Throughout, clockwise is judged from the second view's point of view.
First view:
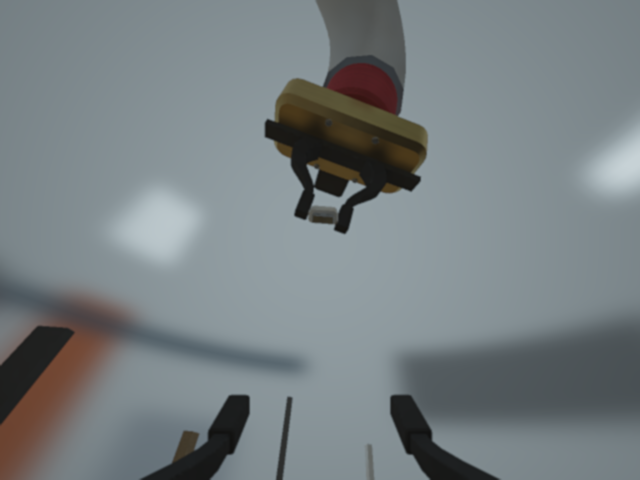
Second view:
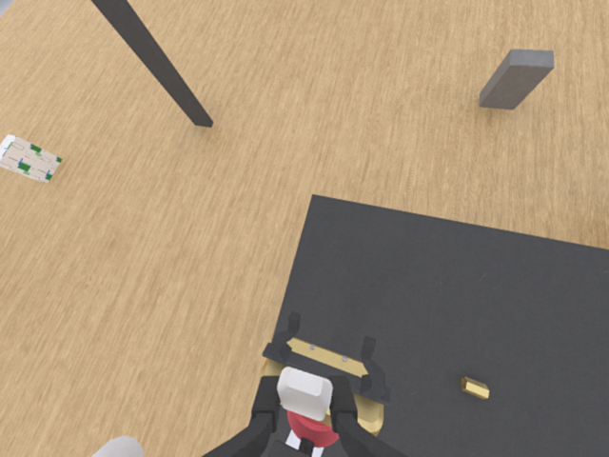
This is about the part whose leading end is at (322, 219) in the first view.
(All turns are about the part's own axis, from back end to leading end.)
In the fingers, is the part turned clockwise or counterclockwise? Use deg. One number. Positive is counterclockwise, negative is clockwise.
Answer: -16
